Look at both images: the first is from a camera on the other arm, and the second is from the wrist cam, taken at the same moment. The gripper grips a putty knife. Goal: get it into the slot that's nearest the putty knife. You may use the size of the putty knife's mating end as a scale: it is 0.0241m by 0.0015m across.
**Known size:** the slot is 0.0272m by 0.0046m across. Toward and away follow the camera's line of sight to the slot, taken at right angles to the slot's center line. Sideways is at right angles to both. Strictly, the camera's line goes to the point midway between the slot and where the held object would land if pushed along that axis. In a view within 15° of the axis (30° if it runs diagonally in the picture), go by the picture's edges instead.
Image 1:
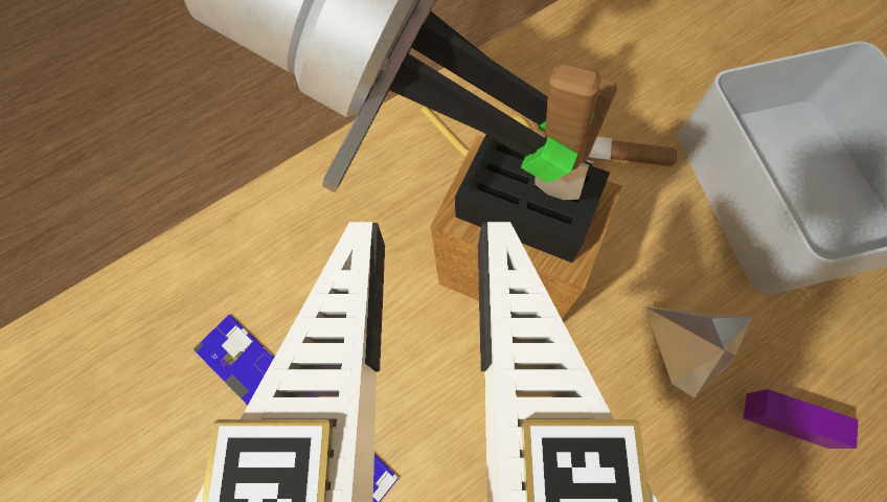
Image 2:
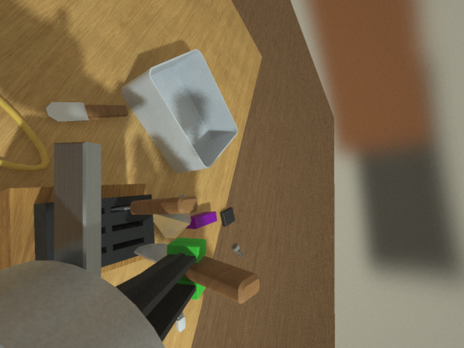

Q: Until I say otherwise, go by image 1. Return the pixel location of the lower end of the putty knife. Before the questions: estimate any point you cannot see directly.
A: [556, 196]
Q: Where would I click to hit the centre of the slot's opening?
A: [549, 212]
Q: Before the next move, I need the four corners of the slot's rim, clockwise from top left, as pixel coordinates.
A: [528, 201], [573, 217], [570, 224], [525, 207]
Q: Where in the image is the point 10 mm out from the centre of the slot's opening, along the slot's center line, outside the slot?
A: [552, 204]
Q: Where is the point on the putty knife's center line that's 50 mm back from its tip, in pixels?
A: [563, 151]
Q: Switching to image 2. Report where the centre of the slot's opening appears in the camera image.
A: [129, 243]
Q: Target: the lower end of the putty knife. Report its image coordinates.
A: [144, 245]
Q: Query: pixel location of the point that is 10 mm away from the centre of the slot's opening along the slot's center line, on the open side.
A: [136, 244]
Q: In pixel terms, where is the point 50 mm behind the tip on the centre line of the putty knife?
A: [184, 261]
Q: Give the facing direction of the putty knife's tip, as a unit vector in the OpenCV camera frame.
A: [-0.77, 0.00, 0.64]
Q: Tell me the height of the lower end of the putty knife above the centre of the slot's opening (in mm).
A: 20.5 mm
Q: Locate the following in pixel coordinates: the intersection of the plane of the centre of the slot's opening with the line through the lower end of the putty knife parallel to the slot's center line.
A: [130, 243]
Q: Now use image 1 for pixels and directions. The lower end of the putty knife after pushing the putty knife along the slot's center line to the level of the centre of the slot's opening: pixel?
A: [550, 213]
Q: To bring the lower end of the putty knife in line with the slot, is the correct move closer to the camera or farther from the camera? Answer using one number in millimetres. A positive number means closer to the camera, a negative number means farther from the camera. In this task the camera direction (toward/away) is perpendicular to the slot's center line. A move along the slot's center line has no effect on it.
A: -0.6
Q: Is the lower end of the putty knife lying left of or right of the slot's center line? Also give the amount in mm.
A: right, 0.5 mm
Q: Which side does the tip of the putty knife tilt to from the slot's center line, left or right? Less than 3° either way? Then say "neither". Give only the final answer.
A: right
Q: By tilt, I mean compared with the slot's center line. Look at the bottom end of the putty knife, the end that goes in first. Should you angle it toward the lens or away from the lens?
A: toward
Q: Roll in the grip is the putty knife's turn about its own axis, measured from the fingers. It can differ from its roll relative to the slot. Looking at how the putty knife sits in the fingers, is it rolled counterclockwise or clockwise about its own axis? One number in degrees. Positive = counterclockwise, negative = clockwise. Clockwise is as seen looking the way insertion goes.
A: 0
